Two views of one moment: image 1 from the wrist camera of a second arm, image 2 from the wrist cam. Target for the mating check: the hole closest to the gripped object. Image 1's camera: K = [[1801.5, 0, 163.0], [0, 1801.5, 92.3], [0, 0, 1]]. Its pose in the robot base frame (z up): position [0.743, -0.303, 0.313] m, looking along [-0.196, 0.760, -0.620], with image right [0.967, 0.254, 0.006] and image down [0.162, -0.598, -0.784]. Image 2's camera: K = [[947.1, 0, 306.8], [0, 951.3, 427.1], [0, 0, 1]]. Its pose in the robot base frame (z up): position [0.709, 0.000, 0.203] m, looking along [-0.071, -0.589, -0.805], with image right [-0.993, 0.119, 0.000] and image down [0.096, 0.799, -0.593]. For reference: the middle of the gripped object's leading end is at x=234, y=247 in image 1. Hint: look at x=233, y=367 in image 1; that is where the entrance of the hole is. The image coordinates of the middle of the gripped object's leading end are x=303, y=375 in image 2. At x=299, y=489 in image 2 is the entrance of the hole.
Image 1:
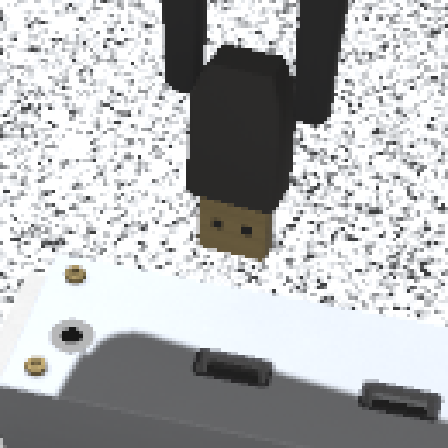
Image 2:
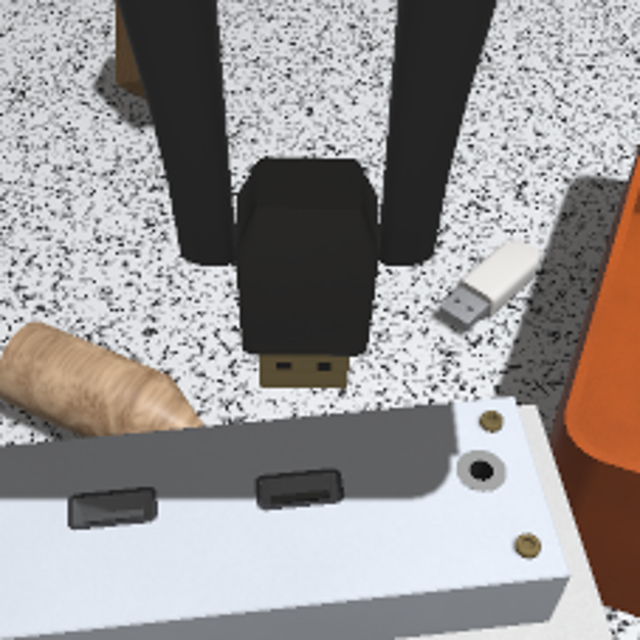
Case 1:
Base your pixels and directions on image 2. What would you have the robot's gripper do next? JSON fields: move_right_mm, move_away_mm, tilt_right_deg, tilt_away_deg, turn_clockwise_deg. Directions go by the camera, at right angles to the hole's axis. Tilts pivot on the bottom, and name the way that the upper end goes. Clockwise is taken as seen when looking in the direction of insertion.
{"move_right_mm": -0.8, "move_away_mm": 0.1, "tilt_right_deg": -1, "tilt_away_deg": 7, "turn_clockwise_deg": -7}
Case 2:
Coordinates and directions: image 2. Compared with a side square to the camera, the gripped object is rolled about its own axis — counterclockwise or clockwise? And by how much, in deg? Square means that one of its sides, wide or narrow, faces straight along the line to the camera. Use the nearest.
1° counterclockwise
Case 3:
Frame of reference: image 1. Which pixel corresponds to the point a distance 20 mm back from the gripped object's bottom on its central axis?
x=240, y=149
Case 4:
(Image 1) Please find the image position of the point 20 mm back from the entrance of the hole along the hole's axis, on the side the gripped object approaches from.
x=236, y=287
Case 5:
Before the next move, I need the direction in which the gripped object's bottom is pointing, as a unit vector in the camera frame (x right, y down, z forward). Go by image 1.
[-0.03, 0.85, 0.52]
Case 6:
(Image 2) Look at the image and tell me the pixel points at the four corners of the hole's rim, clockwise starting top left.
x=259, y=480, x=335, y=472, x=339, y=498, x=262, y=506
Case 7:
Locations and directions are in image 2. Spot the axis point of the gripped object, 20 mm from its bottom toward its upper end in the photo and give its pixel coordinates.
x=305, y=285
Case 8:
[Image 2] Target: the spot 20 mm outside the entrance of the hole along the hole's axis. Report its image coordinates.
x=298, y=414
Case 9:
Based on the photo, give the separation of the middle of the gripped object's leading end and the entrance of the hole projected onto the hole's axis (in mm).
29.2
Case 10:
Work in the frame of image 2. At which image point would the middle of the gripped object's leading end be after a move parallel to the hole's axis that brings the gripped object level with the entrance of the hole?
x=304, y=489
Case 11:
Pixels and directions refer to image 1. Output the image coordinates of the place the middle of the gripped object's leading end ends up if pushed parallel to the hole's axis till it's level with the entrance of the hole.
x=229, y=366
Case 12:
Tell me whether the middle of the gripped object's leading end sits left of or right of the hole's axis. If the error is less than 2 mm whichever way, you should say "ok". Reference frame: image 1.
ok
